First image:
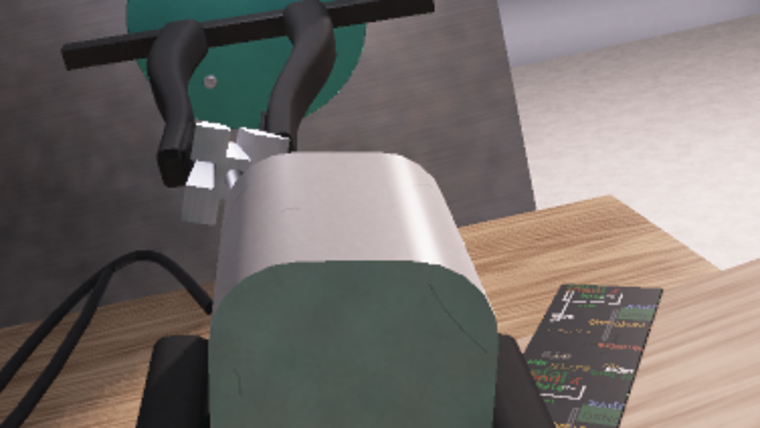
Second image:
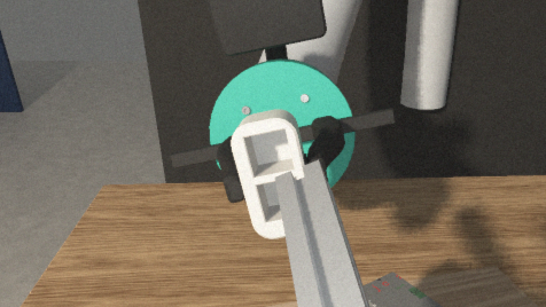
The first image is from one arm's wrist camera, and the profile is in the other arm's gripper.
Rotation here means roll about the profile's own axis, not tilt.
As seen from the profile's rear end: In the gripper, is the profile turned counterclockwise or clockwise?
Counterclockwise

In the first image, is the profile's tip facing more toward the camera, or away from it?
Toward

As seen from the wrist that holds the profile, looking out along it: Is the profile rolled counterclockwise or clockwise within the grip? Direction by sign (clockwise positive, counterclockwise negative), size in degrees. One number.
-18
